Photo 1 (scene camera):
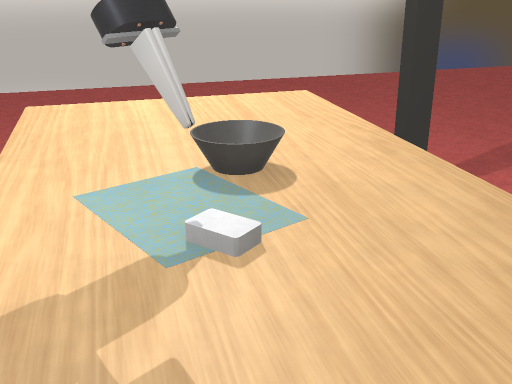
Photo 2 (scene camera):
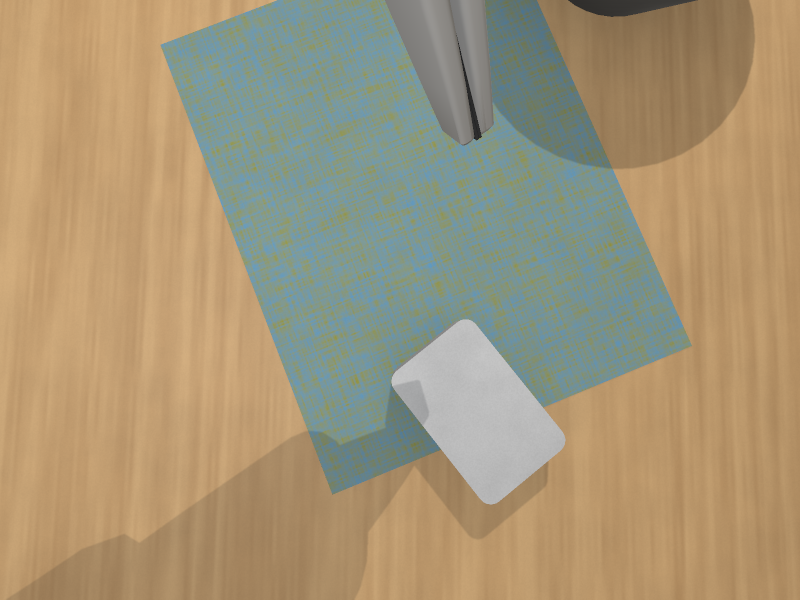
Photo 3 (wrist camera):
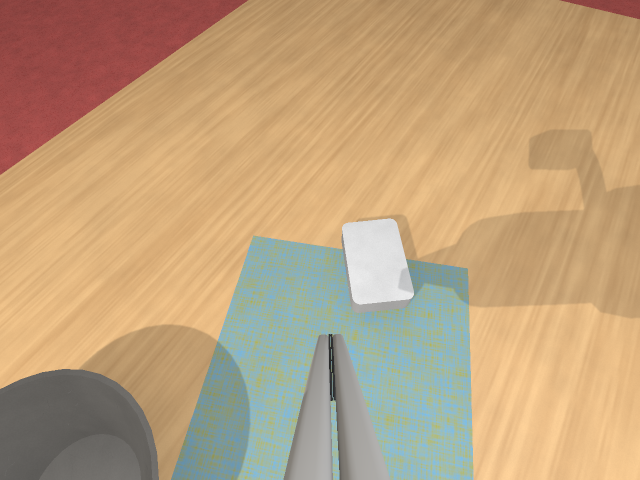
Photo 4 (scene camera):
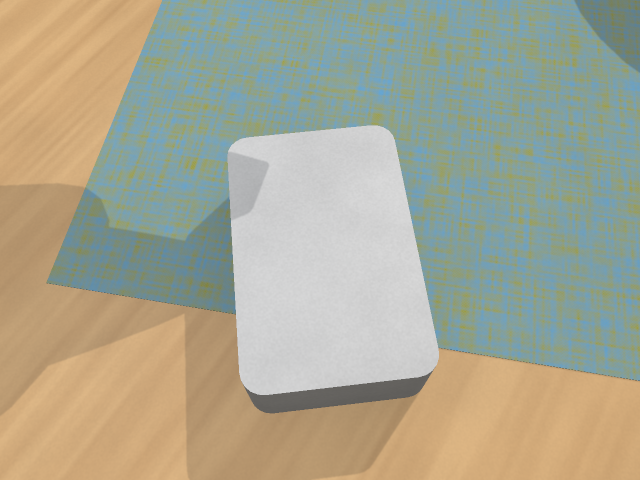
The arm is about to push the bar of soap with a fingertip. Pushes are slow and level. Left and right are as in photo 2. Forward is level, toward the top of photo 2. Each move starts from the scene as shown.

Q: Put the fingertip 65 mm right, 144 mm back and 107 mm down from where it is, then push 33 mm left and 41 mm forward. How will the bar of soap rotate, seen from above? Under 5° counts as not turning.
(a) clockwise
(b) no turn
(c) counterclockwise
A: c

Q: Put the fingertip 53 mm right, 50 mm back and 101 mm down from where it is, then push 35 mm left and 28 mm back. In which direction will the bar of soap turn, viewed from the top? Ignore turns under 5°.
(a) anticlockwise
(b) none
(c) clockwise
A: a

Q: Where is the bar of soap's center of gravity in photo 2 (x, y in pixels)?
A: (474, 406)

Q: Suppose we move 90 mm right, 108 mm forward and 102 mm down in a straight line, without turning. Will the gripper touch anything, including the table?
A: Yes

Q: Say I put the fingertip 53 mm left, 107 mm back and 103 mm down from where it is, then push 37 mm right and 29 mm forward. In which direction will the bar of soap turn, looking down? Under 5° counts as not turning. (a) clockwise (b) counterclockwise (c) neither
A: a

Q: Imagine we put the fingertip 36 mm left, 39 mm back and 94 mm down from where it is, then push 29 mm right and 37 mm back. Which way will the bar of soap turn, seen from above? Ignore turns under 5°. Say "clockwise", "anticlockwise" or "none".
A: none

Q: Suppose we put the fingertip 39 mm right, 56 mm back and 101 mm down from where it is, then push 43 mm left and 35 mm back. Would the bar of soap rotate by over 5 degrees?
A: Yes

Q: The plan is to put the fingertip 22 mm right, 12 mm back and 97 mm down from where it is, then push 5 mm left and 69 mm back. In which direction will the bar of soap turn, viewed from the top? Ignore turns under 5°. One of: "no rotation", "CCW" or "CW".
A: CCW

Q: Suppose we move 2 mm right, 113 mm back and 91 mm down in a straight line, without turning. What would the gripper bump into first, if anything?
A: The bar of soap
